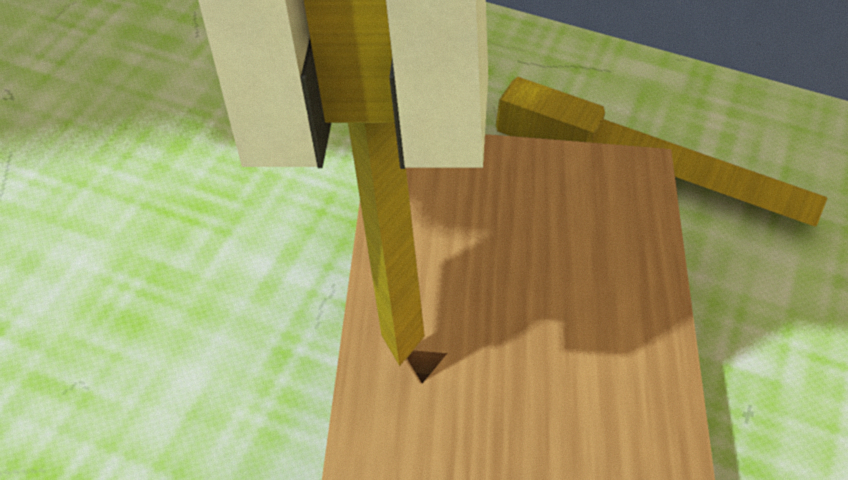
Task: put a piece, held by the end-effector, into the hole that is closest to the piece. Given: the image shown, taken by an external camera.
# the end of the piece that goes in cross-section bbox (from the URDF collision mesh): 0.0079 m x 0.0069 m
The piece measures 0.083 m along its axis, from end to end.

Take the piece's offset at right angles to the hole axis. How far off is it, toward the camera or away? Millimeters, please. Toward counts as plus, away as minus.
+2.8 mm
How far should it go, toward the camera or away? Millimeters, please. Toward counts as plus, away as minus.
-2.8 mm
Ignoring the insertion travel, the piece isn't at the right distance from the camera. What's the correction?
Move it farther from the camera.
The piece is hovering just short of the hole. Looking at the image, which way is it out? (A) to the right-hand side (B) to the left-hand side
B
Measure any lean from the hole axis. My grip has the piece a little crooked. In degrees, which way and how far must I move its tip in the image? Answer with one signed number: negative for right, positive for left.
7.2°
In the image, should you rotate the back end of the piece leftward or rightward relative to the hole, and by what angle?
Rightward, 7.2°
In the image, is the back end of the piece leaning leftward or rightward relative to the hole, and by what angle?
Leftward, 7.2°
